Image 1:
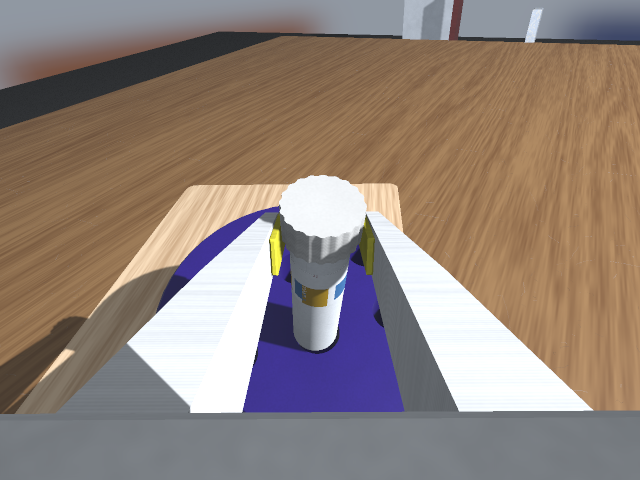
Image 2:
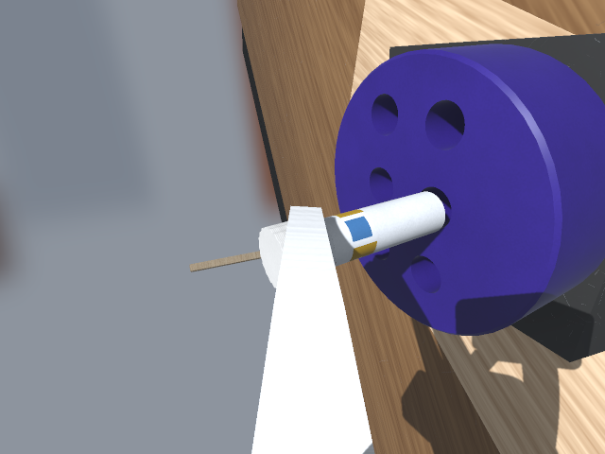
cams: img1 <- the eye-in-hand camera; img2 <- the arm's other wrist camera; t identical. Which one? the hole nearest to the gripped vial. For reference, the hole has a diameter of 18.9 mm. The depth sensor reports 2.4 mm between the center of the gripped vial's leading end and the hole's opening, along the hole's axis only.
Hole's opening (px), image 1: (317, 332)
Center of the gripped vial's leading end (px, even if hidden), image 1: (315, 330)
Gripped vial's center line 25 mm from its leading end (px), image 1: (317, 300)
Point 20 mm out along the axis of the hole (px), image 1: (316, 309)
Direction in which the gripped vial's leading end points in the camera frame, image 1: [-0.04, 0.63, 0.78]
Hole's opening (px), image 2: (433, 208)
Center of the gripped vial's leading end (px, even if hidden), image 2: (429, 211)
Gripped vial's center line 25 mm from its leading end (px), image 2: (385, 225)
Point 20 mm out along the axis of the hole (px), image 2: (398, 219)
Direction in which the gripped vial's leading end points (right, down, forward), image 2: [0.87, -0.24, 0.43]
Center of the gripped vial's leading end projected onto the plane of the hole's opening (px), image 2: (433, 210)
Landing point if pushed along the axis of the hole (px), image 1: (315, 333)
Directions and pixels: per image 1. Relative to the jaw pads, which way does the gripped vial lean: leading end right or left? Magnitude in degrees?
3° left
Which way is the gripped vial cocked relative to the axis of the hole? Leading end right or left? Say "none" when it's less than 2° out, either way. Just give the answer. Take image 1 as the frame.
Left
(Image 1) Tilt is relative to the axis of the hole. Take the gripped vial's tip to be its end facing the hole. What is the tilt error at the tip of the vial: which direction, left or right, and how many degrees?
Left, 3°
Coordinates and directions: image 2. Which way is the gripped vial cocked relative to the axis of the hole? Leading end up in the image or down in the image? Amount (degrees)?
1° down
